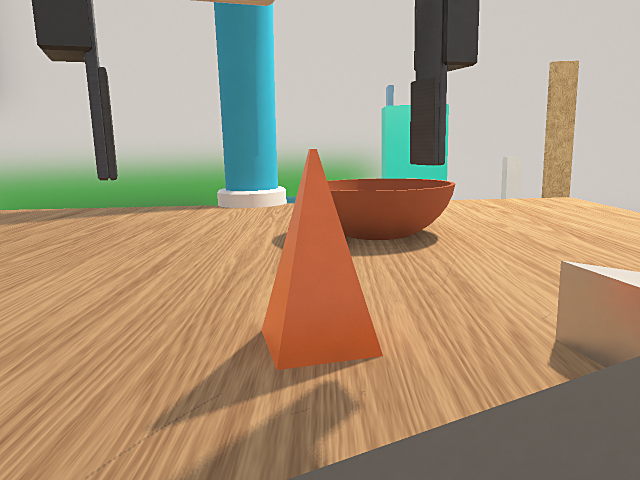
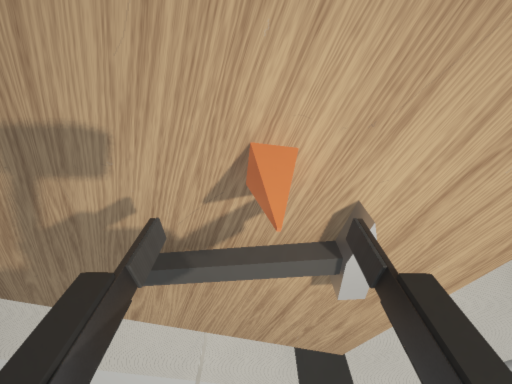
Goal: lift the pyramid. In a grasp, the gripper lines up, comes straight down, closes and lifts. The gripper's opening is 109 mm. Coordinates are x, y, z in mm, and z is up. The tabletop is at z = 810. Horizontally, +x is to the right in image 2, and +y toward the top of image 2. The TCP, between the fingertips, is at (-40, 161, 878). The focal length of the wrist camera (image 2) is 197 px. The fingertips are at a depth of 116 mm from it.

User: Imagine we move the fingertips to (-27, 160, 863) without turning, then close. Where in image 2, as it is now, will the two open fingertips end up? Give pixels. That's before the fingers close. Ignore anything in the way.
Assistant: (191, 212) and (359, 213)

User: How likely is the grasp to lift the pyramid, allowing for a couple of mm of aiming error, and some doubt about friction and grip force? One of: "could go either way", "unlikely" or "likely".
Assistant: likely
